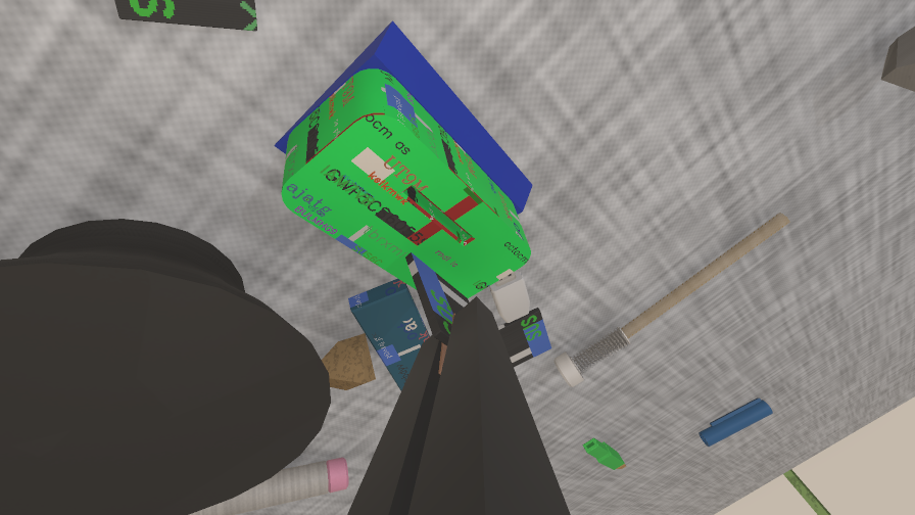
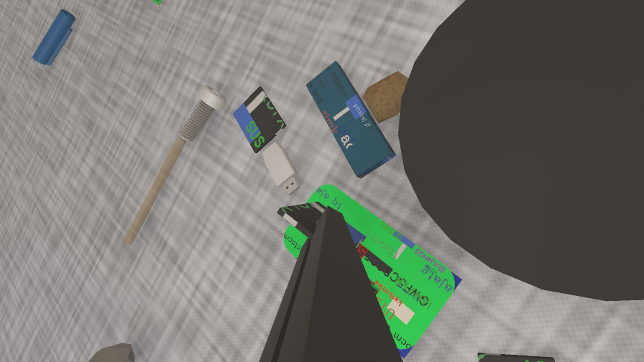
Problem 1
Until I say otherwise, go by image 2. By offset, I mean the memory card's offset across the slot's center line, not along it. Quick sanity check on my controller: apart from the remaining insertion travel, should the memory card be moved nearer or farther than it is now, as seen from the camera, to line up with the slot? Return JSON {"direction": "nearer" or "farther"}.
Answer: {"direction": "nearer"}

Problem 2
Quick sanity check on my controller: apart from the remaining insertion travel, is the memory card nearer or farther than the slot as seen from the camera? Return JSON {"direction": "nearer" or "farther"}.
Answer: {"direction": "farther"}

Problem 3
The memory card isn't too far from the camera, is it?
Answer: Yes, it is.

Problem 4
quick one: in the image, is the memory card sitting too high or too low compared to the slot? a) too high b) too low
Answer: a

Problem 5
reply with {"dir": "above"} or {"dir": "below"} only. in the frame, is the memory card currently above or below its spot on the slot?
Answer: {"dir": "above"}

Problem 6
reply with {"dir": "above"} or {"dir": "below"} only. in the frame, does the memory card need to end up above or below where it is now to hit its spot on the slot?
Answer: {"dir": "below"}

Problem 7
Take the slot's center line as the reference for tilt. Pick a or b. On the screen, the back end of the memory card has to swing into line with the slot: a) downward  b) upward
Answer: b

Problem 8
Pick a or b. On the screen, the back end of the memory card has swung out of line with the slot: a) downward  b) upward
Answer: a
